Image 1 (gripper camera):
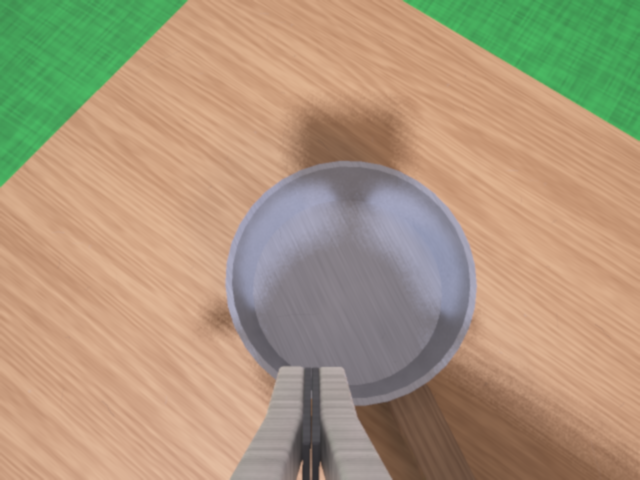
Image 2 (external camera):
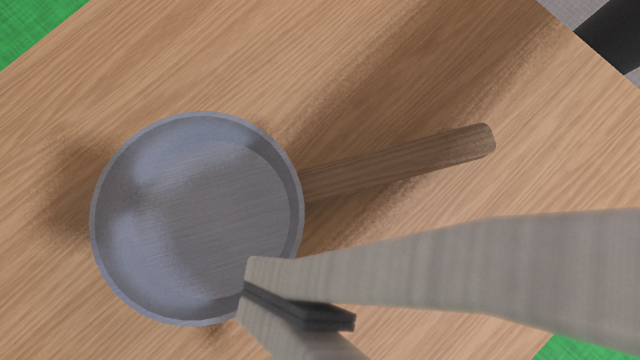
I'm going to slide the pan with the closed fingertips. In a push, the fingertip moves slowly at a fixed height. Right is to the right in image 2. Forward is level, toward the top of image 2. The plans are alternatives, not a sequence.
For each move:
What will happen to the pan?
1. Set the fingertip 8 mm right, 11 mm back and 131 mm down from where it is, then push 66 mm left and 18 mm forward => It slides, and turns clockwise by about 25° (seen from above).
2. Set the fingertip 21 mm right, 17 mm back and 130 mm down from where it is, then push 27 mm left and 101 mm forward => It slides, and turns counterclockwise by about 30° (seen from above).
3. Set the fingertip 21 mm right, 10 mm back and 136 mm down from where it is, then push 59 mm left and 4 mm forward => It slides, and turns clockwise by about 20° (seen from above).
